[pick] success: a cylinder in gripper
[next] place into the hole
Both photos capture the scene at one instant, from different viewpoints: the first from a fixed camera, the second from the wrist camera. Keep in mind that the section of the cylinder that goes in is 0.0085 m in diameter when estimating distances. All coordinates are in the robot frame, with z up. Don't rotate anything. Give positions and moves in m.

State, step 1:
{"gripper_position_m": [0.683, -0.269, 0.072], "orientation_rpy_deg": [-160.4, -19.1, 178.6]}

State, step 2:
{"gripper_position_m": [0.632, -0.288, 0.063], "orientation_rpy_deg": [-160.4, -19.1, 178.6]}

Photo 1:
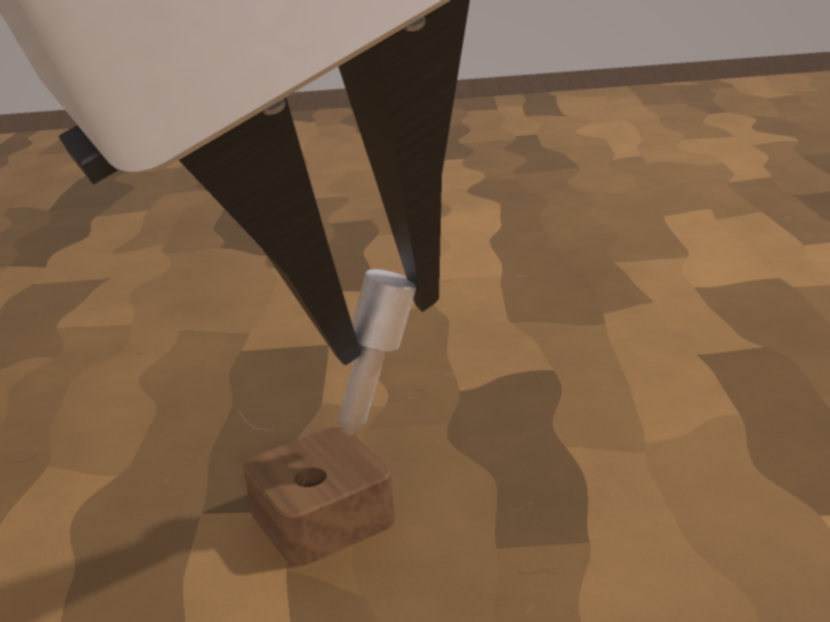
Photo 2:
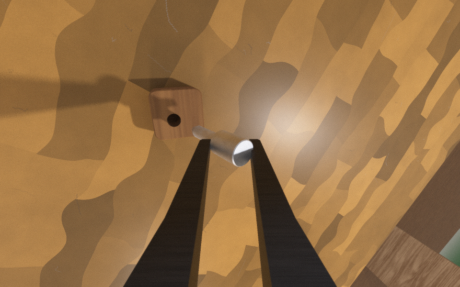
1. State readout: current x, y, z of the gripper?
[0.632, -0.288, 0.063]
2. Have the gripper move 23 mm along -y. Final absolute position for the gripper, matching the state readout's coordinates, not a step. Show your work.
Now at [0.632, -0.288, 0.063]
Move by [0.000, -0.023, 0.000]
x: 0.632 + 0.000 = 0.632
y: -0.288 - 0.023 = -0.311
z: 0.063 + 0.000 = 0.063
So: [0.632, -0.311, 0.063]
